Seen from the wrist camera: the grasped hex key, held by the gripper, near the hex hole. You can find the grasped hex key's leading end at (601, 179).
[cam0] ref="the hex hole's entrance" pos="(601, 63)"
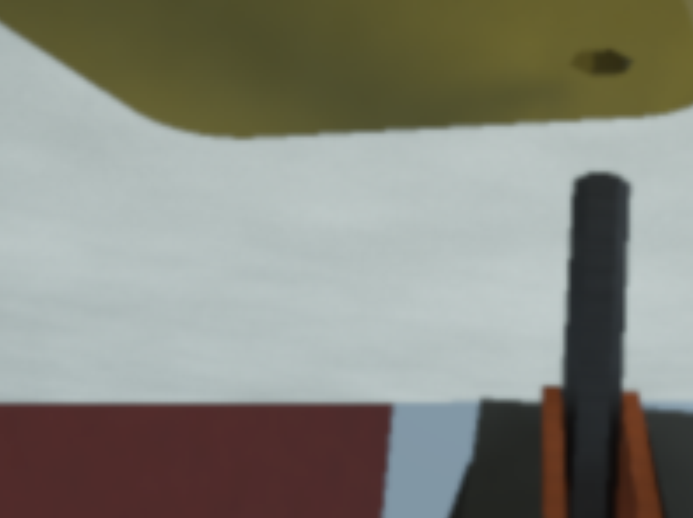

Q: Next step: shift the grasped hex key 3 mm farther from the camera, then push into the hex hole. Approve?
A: No. That move goes the wrong way. Turn the grasped hex key 18.5 deg counterclockwise, as seen from its back end. Move the grasped hex key 3 mm closer to the camera. Then slide it straight in.
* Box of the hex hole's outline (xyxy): [569, 49, 633, 75]
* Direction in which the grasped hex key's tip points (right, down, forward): [0.06, -0.95, 0.30]

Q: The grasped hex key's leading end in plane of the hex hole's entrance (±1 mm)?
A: No
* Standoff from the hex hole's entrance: 9 mm
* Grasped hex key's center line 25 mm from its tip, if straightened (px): (587, 495)
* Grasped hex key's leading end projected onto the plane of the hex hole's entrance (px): (606, 76)
